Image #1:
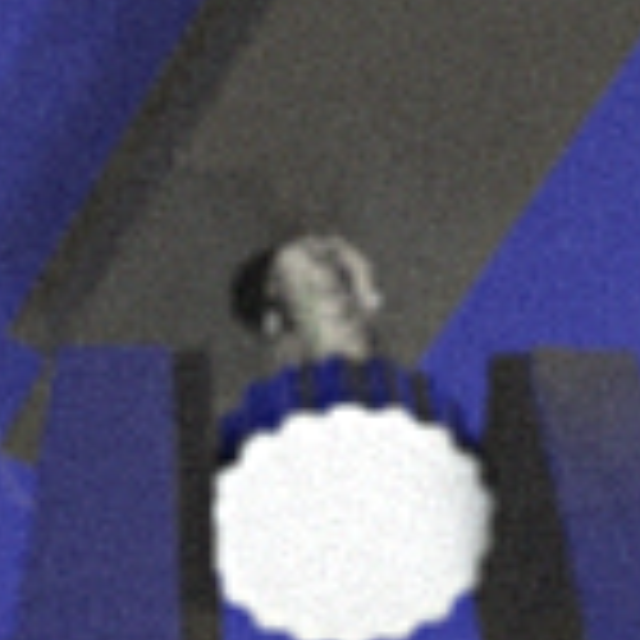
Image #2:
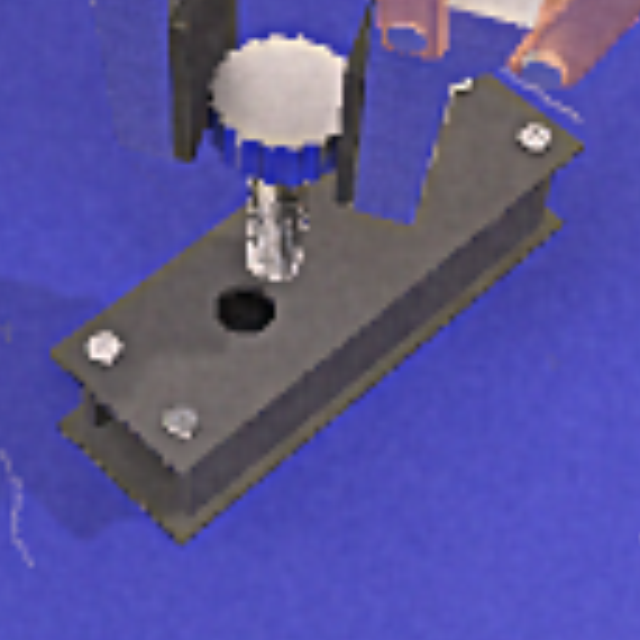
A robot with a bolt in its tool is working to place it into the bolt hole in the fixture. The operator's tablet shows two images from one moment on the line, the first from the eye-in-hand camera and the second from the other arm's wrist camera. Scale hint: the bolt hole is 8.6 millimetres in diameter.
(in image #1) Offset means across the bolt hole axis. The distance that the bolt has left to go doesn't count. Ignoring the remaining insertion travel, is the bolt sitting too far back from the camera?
No.
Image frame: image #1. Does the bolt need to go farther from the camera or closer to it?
Farther from the camera, by 4.7 mm.
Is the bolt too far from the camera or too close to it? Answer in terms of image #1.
Too close to the camera, by 4.7 mm.
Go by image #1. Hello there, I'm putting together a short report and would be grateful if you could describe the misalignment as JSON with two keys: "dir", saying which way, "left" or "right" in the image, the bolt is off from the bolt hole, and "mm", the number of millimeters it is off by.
{"dir": "right", "mm": 3.1}
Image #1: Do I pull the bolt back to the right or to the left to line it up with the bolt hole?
left
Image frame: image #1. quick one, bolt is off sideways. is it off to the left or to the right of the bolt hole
to the right
